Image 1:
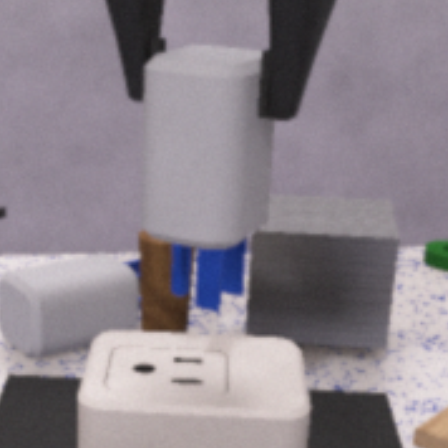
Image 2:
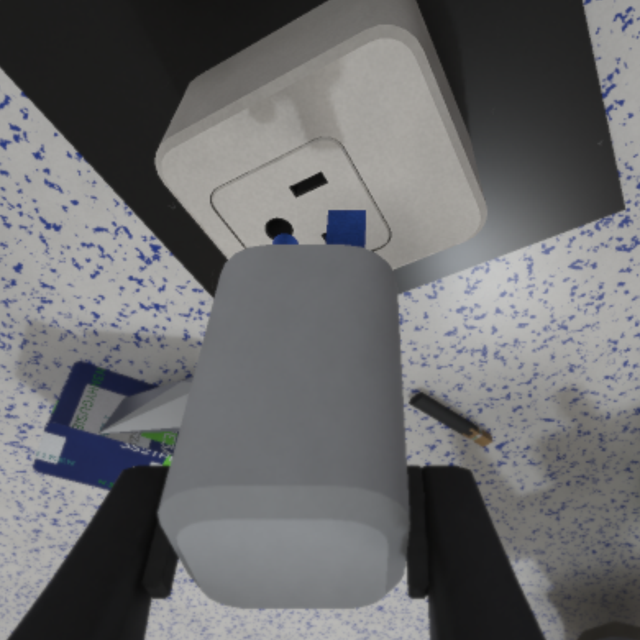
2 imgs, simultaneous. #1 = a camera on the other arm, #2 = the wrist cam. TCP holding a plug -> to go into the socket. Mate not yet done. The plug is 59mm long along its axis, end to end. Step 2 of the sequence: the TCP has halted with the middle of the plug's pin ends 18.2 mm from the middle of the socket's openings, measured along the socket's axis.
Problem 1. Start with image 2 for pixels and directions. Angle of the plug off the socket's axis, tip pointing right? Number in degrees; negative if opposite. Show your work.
Tip at (319, 243)
50 mm back along its center line: (296, 493)
If it were straight, that would be at (296, 493)
The difference has a component of 0.0 px left
At about 8.35 px/mm, that's 0.0 / 8.35 = 0.0 mm
Its rear end leans asin(0.0 / 50) = 0° that way
Final answer: 0
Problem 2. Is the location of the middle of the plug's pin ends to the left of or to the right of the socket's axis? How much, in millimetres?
Right, 3.6 mm
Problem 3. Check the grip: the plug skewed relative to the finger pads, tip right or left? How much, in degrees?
0°
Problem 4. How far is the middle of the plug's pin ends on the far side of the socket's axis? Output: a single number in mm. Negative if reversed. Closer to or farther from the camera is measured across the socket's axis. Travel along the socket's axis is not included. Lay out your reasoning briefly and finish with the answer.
Image 2: tip at (319, 243), socket at (302, 219)
Image 1: tip at (200, 297), socket at (167, 369)
Let g be the gap along the axis, d the offset away from image 2's camera, and s the offset to the right in image 2
s ≈ 3.6 mm
In image 2 it looks 3.7 mm out along the axis: 0.57 g + 0.82 d - 0.02 s = 3.7
In image 1 it looks 18.3 mm out along the axis: 0.91 g - 0.33 d - 0.25 s = 18.3
Solving: g = 18.2 mm, d = -8.0 mm
Final answer: -8.0
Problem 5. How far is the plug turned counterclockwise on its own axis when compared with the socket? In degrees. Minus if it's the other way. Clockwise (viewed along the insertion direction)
-27
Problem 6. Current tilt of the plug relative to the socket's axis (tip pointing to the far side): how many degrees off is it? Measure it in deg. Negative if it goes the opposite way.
0
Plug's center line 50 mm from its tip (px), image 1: (210, 96)
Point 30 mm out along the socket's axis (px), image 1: (171, 257)
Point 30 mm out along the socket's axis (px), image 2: (290, 319)
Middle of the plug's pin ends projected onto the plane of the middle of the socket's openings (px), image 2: (324, 187)
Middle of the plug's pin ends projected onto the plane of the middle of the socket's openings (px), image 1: (197, 364)
